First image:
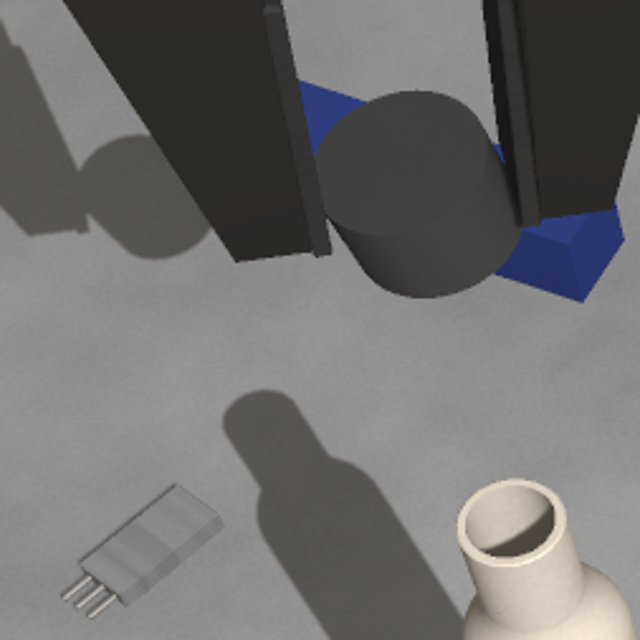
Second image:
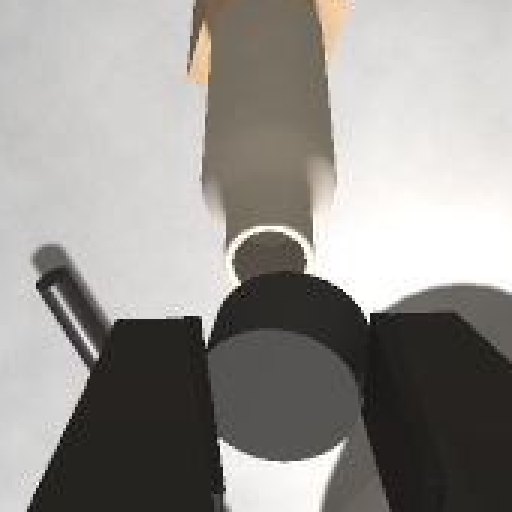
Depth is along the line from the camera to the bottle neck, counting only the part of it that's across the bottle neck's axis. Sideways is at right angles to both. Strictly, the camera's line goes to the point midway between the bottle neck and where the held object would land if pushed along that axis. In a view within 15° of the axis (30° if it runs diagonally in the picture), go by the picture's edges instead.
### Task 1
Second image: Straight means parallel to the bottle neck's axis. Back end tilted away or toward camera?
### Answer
away
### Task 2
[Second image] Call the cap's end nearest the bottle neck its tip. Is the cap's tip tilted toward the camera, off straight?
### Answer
Yes.
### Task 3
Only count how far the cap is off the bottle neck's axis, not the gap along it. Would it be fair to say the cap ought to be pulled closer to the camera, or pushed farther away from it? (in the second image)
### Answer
pushed
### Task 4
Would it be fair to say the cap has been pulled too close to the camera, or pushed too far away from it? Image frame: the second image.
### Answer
pulled
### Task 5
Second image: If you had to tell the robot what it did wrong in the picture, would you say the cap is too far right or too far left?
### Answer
I'd say it's too far right.
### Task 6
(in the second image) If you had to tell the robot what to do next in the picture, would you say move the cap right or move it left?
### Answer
I'd say move it left.
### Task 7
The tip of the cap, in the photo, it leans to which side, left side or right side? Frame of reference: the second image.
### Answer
right
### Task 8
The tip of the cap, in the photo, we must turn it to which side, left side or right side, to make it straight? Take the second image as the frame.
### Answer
left
